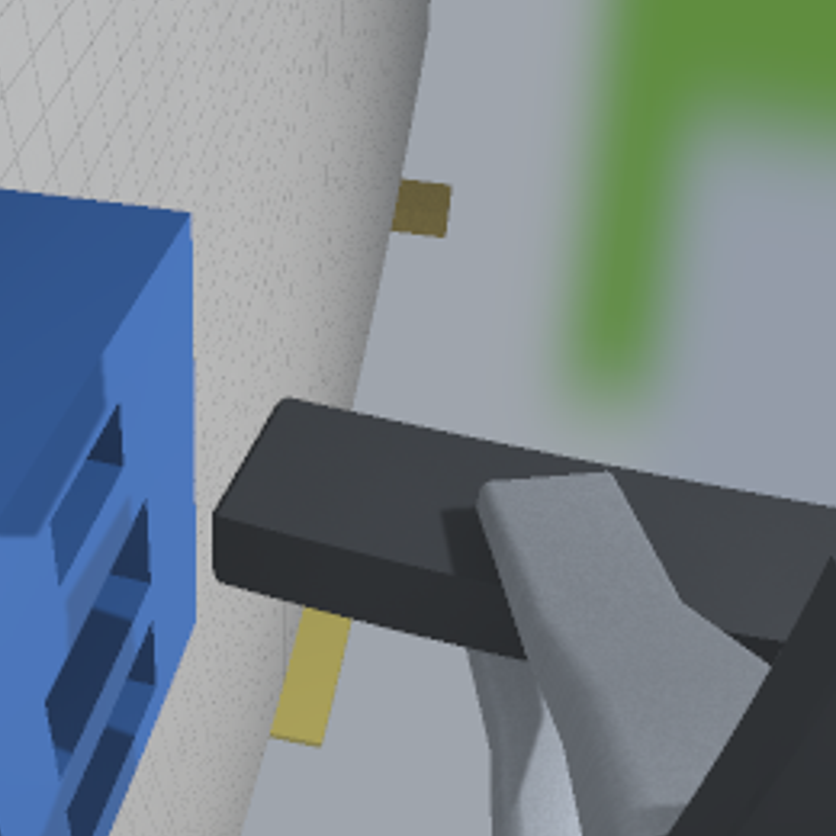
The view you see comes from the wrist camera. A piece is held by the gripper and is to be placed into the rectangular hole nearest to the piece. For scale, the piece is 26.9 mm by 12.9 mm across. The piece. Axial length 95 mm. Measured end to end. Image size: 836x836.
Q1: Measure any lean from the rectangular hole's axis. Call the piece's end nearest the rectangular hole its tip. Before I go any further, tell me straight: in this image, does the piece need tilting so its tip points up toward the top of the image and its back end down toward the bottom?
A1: No
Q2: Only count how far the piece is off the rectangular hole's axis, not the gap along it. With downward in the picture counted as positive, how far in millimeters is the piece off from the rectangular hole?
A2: -5.5 mm
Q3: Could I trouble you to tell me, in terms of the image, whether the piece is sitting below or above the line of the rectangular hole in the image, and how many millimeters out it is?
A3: Above, 5.5 mm
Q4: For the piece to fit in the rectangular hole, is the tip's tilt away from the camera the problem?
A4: Yes
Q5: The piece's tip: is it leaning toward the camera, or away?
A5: away
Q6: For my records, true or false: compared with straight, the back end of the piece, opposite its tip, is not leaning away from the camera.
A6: True
